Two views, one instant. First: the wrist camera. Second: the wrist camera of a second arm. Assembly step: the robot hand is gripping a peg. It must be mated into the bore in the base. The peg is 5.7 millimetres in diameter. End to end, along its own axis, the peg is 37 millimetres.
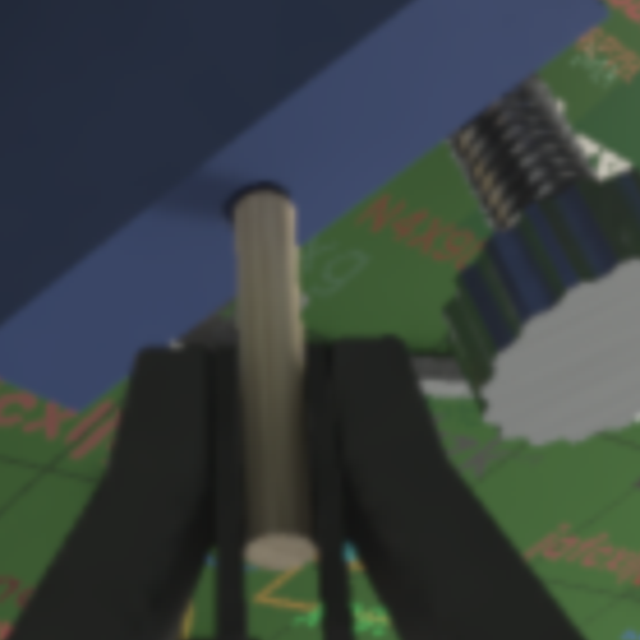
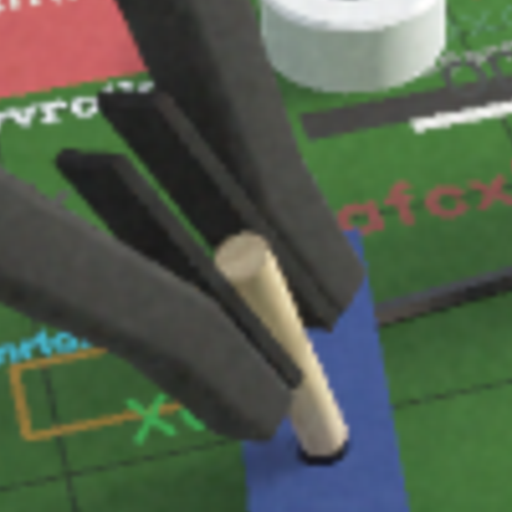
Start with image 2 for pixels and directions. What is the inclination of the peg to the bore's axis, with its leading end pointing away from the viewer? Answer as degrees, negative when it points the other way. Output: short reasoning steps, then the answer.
Leading end at (322, 435)
30 mm back along its center line: (260, 296)
If it were straight, that would be at (311, 245)
The difference has a component of 38.7 px toward the viewer
At about 6.41 px/mm, that's 38.7 / 6.41 = 6.0 mm
Its rear end leans asin(6.0 / 30) = 12° that way, so its leading end points away from the viewer
=> 12
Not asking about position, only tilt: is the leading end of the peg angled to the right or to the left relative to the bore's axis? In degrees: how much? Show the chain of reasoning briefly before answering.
Leading end at (322, 435)
30 mm back along its center line: (260, 296)
If it were straight, that would be at (311, 245)
The difference has a component of 53.9 px to the left
At about 9.42 px/mm, that's 53.9 / 9.42 = 5.7 mm
Its rear end leans asin(5.7 / 30) = 11° that way, so its leading end points to the right
=> right, 11 deg
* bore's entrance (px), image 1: (254, 207)
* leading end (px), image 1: (264, 212)
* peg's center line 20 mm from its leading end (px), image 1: (272, 382)
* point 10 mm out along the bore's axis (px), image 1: (287, 287)
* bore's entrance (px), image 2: (320, 444)
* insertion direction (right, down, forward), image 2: [0.05, 0.64, 0.76]
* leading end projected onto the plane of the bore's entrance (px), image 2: (323, 440)
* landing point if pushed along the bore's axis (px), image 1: (261, 205)
